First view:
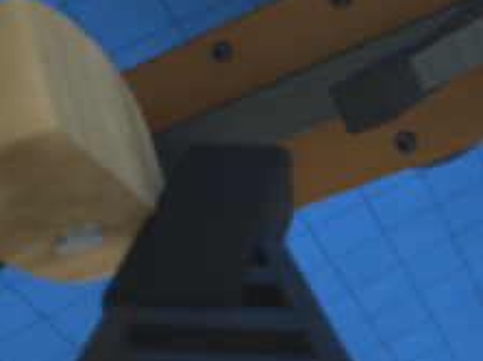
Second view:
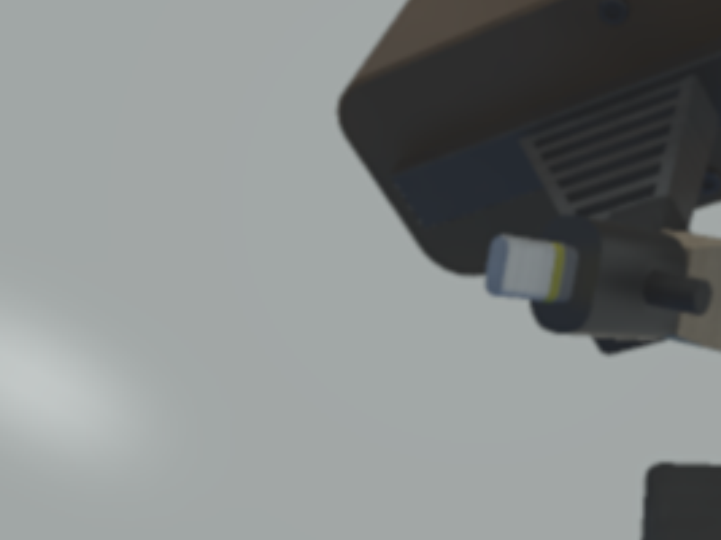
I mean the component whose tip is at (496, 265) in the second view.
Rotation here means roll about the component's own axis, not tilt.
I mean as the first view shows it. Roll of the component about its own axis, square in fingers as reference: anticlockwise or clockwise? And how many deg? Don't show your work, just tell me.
Anticlockwise, 25°
